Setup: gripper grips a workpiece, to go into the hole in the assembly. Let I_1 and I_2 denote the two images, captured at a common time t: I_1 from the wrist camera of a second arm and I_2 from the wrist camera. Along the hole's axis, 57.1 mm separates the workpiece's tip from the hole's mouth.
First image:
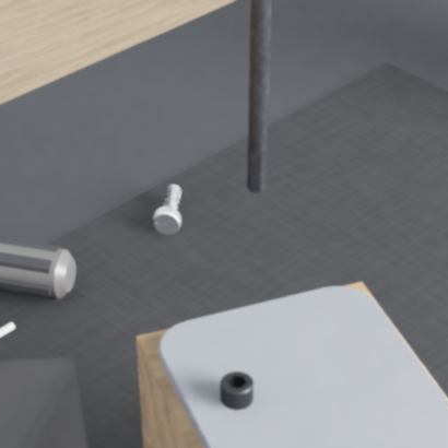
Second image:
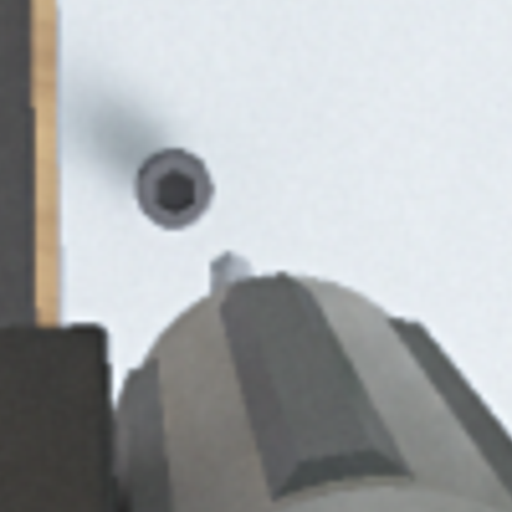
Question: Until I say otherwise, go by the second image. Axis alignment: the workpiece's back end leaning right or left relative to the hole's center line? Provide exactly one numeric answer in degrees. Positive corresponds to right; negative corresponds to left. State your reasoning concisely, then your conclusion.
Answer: Leading end at (229, 272)
50 mm back along its center line: (260, 363)
If it were straight, that would be at (265, 365)
The difference has a component of 5.0 px left
At about 14.82 px/mm, that's 5.0 / 14.82 = 0.3 mm
Its back end leans asin(0.3 / 50) = 0° that way
Answer: 0
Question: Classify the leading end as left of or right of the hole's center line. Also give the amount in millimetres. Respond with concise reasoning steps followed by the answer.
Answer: Leading end at (229, 272), hole at (175, 191)
Gap along the axis ≈ 57.1 mm
Pushed straight in, it lands at (203, 205)
Its miss has a component of 28.6 px right
Scale that way ≈ 9.42 px/mm
Offset = 28.6 / 9.42 = 3.0 mm
Answer: right, 3.0 mm
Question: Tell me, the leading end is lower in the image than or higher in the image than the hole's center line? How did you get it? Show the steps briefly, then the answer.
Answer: Leading end at (229, 272), hole at (175, 191)
Gap along the axis ≈ 57.1 mm
Pushed straight in, it lands at (203, 205)
Its miss has a component of 13.5 px down in the image
Scale that way ≈ 9.42 px/mm
Offset = 13.5 / 9.42 = 1.4 mm
Answer: lower
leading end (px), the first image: (256, 189)
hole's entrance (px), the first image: (237, 381)
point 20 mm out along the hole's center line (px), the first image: (238, 320)
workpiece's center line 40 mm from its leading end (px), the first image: (260, 10)
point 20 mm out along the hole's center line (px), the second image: (180, 211)
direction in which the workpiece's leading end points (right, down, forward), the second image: [0.03, -0.20, 0.98]
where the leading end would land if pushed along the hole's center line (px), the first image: (250, 382)
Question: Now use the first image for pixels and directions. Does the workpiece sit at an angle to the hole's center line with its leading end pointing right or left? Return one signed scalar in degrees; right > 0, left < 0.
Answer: 0
